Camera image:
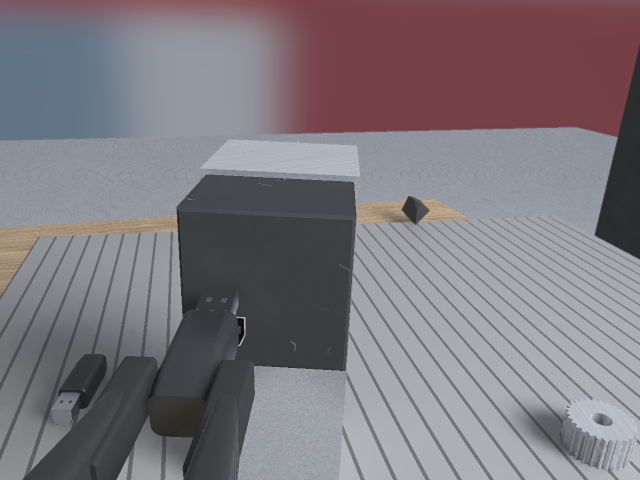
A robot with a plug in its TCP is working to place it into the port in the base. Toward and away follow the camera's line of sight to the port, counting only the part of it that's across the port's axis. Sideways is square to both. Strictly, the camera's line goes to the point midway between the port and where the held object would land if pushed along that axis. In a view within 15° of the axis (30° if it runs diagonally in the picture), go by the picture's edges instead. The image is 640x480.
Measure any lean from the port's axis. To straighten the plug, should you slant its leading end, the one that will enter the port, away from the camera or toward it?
away
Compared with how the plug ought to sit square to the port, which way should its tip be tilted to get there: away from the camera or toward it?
Away from the camera
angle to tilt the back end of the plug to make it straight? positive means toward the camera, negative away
+4°
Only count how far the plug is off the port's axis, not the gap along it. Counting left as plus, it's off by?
4.0 mm
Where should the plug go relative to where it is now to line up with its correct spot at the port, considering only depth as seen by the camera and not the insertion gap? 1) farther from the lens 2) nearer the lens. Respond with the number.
1
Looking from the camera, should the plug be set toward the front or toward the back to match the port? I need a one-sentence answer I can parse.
It should be set toward the back.
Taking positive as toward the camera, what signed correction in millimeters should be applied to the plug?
-9.1 mm
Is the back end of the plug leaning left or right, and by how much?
Right, 2°
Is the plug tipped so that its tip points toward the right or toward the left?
Its tip points toward the left.
